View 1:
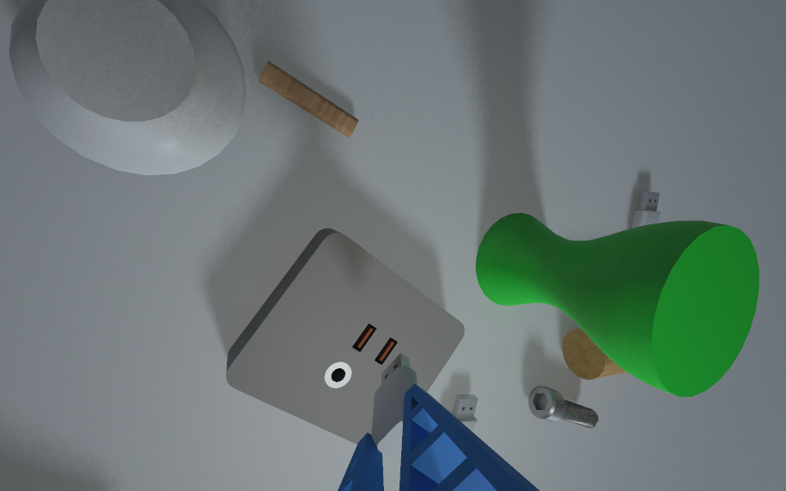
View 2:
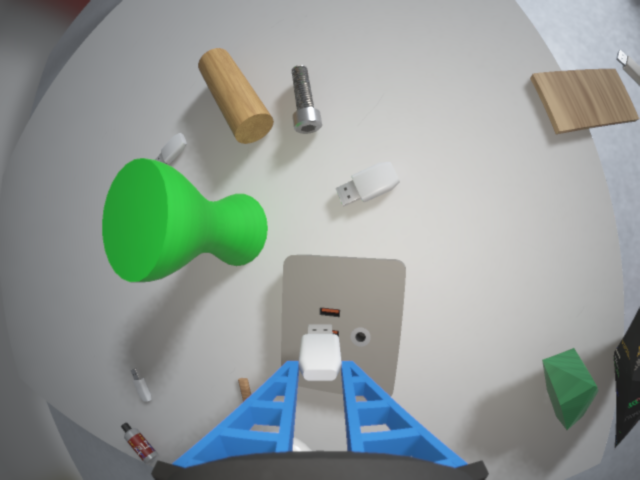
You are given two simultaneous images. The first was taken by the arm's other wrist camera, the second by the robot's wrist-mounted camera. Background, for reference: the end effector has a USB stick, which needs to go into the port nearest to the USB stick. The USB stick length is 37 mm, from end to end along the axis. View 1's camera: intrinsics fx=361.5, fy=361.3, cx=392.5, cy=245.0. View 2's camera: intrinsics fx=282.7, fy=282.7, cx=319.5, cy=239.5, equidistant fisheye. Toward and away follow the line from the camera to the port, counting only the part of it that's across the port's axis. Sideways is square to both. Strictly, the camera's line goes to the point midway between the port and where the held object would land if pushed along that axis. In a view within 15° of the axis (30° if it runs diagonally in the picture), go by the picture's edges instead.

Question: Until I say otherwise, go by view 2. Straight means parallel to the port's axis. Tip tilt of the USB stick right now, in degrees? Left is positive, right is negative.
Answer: +17°
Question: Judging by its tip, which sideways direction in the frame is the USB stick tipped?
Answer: Left
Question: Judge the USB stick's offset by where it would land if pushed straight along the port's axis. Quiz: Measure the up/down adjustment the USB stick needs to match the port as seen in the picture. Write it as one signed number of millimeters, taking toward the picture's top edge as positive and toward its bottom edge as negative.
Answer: +4.2 mm
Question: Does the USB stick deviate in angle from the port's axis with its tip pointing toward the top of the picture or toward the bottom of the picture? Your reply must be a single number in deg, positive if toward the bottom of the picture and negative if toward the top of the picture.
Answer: -15
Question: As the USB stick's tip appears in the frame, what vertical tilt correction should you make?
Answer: Tip tilted down
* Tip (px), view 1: (395, 366)
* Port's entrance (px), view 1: (386, 351)
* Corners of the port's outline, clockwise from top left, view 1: (390, 337), (397, 342), (381, 365), (374, 360)
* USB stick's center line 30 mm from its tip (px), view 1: (396, 421)
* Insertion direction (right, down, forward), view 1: [-0.39, -0.15, 0.91]
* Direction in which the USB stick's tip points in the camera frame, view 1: [0.00, -0.24, 0.97]
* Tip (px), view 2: (320, 327)
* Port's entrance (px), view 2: (329, 312)
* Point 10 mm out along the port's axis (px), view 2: (324, 316)
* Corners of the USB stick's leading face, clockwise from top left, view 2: (308, 324), (331, 324), (331, 331), (308, 331)
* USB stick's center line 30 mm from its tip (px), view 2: (320, 364)
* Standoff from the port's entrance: 1.82 cm
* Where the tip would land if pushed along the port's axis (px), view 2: (329, 319)
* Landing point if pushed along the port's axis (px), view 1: (379, 347)
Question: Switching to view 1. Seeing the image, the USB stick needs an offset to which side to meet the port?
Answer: The right
